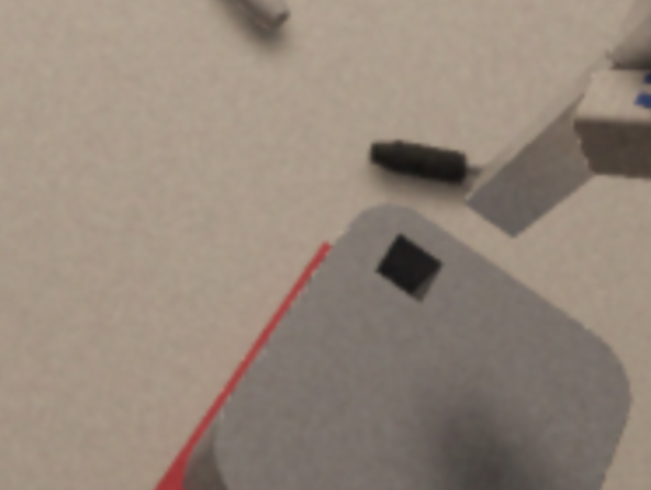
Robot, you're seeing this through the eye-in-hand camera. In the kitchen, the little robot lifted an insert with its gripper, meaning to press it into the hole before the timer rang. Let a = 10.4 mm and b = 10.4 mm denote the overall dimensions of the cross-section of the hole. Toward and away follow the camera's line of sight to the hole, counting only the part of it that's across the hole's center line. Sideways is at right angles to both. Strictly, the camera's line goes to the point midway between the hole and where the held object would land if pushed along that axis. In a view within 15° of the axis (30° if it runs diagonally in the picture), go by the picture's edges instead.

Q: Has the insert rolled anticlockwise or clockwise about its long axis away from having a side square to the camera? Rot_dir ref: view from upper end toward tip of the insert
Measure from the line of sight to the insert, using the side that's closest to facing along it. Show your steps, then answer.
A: Across its tip, its midline runs from (475, 187) to (519, 217)
Square to the camera, that would run from (479, 183) to (515, 221)
So it's rolled about 15° anticlockwise
Answer: anticlockwise
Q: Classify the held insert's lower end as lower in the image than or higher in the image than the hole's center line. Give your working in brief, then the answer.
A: Tip at (497, 202), hole at (409, 267)
Gap along the axis ≈ 36.6 mm
Pushed straight in, it lands at (416, 281)
Its miss has a component of 14.4 px toward the bottom of the picture
Scale that way ≈ 5.42 px/mm
Offset = 14.4 / 5.42 = 2.7 mm
Answer: lower
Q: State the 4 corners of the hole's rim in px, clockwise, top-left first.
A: (398, 232), (444, 263), (420, 303), (374, 270)
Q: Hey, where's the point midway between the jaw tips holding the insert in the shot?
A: (625, 62)
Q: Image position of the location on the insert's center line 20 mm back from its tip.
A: (564, 144)
